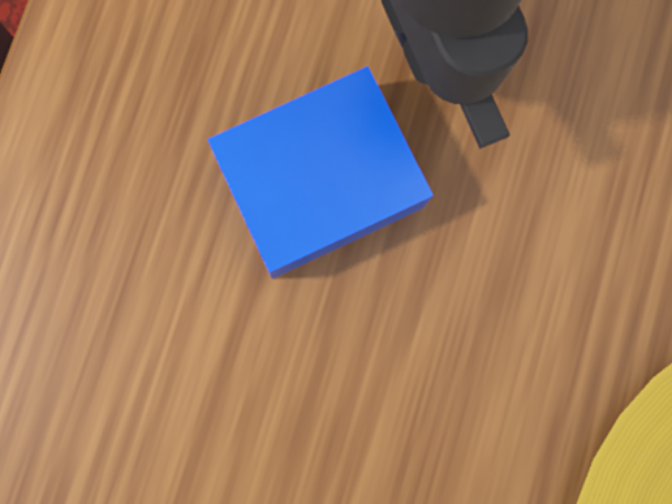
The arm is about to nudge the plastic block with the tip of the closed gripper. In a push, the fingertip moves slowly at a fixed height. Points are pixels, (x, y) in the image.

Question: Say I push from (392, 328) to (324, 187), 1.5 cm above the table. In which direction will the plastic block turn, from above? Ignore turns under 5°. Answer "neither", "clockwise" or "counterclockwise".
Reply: neither
